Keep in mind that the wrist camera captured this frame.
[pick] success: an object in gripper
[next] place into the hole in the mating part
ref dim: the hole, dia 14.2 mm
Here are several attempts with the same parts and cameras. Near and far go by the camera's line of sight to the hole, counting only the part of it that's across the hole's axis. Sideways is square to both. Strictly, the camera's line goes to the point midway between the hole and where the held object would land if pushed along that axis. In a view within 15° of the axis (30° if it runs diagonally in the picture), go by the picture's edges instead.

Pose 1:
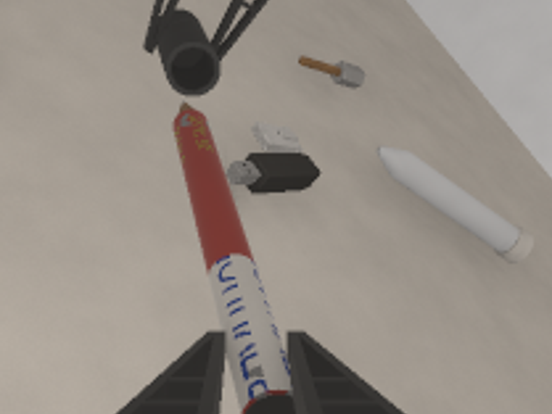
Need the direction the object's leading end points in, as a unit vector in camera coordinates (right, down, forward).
[-0.19, -0.58, 0.79]

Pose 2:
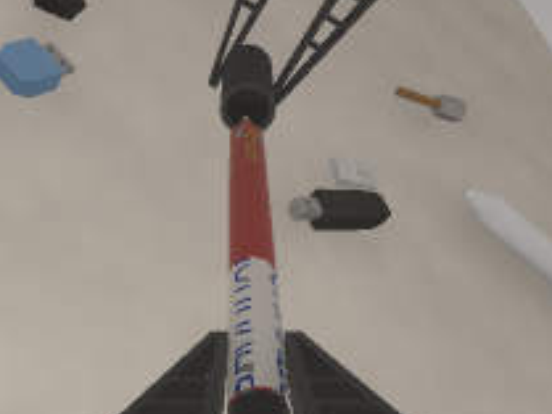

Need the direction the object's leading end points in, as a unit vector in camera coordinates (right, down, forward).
[-0.02, -0.54, 0.84]

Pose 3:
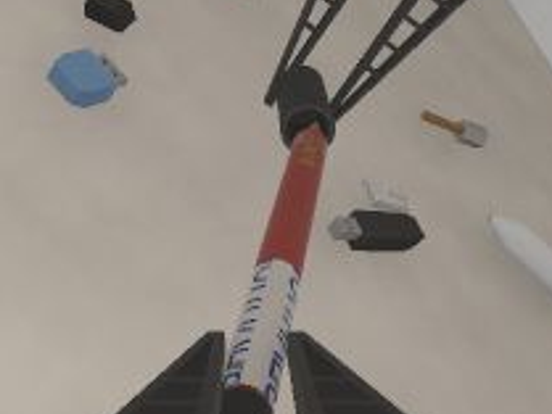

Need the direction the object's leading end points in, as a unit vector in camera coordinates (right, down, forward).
[0.17, -0.53, 0.83]

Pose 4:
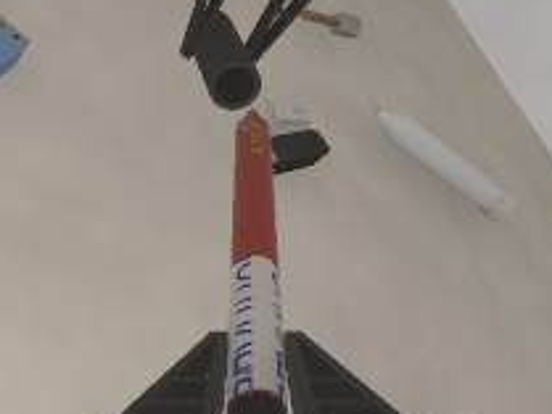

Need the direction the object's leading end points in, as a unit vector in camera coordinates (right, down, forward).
[0.00, -0.57, 0.82]

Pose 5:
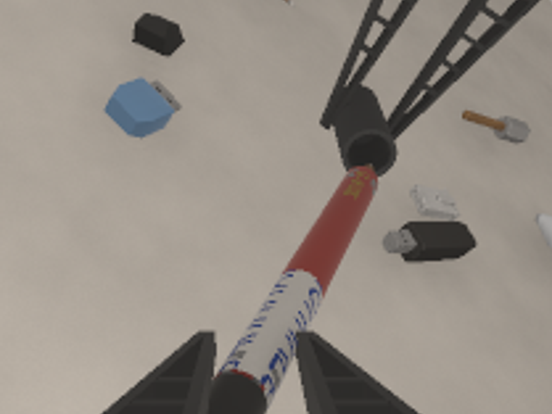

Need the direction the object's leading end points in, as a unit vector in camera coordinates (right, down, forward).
[0.31, -0.41, 0.86]

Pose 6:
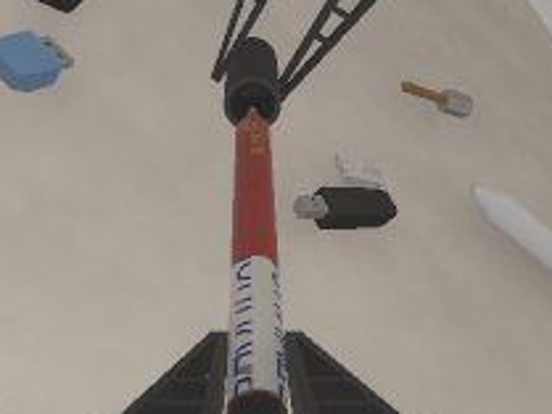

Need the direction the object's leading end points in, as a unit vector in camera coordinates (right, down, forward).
[0.00, -0.57, 0.82]

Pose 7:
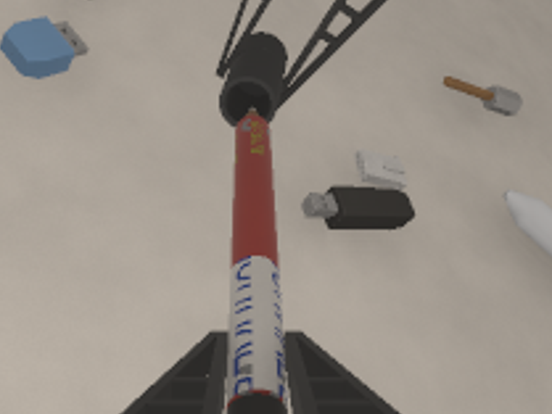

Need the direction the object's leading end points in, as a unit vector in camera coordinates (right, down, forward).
[0.00, -0.57, 0.82]

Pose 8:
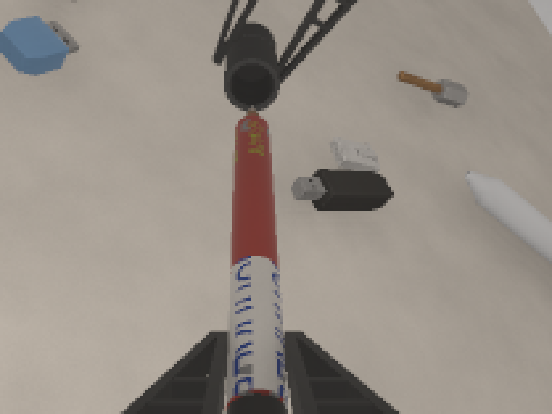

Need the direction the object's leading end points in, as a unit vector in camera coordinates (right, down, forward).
[0.00, -0.57, 0.82]
